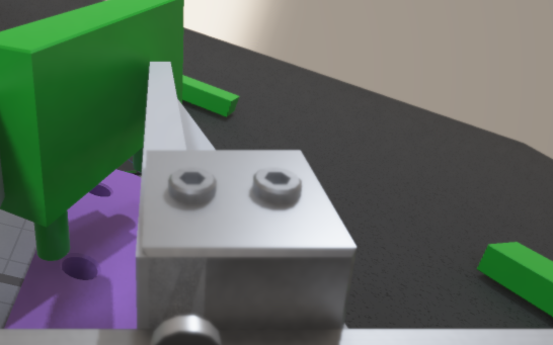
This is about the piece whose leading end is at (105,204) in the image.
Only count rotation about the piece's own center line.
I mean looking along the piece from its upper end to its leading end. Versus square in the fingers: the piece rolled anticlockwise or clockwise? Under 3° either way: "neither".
Clockwise

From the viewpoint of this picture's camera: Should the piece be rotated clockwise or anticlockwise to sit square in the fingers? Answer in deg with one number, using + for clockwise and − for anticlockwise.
-28

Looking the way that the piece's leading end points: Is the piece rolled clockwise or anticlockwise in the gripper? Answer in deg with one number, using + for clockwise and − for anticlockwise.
28

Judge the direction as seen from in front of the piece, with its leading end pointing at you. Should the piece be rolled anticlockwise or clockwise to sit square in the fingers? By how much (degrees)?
Clockwise, 28°
